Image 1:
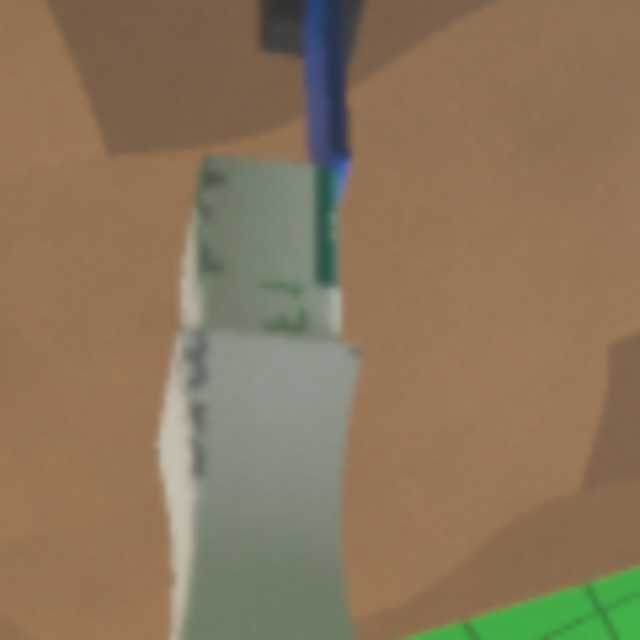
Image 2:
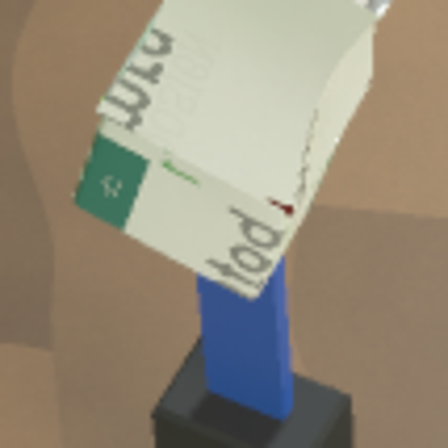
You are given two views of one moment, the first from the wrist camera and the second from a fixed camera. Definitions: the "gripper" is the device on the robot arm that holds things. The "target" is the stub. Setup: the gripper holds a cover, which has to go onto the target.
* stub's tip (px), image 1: (331, 199)
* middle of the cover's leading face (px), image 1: (256, 227)
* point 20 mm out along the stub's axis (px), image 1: (338, 351)
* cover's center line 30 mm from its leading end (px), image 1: (254, 541)
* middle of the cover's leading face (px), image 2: (191, 203)
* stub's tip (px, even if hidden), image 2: (232, 183)
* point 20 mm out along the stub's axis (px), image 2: (219, 33)
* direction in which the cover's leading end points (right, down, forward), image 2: [-0.15, 0.45, 0.88]
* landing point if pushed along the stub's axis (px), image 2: (195, 243)
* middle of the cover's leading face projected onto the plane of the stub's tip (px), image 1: (255, 187)
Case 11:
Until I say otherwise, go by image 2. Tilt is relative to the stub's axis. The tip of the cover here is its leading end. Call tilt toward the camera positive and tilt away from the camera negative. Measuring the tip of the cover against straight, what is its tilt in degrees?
-7°
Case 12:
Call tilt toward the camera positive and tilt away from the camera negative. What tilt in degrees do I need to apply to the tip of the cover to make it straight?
+7°
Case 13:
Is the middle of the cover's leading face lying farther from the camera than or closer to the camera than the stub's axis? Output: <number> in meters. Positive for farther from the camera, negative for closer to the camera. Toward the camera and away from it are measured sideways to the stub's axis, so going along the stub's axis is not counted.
-0.0058
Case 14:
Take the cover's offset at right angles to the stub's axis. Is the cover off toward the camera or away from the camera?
toward the camera
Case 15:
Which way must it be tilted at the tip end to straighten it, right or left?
right
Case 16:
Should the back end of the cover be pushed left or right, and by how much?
Left, 14°
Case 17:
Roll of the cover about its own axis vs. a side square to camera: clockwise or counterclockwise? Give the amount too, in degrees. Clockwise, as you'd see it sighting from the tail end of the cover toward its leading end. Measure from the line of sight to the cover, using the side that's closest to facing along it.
clockwise, 8°
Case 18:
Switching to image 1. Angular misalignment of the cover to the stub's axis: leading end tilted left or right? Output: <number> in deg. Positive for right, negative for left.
2
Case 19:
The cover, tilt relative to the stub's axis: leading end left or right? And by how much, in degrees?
right, 2°
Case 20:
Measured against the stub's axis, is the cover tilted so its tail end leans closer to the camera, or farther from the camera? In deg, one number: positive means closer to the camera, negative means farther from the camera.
-16
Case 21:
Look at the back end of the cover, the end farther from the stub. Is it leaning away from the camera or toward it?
Away
